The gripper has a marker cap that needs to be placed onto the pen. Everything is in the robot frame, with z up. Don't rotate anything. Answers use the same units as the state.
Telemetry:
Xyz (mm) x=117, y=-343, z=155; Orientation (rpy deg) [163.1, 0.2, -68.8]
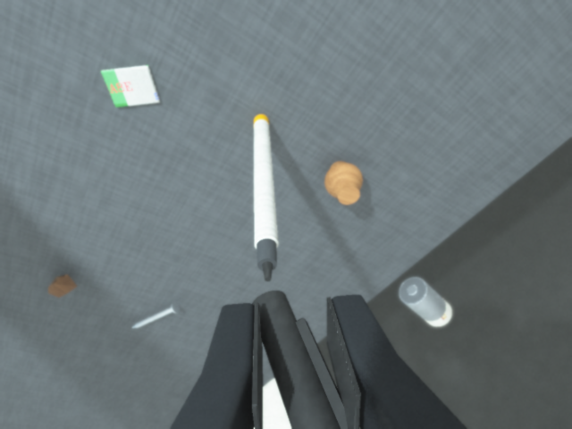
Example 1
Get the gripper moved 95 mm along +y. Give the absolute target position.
x=117, y=-248, z=155

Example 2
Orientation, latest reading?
[163.1, 0.2, -68.8]
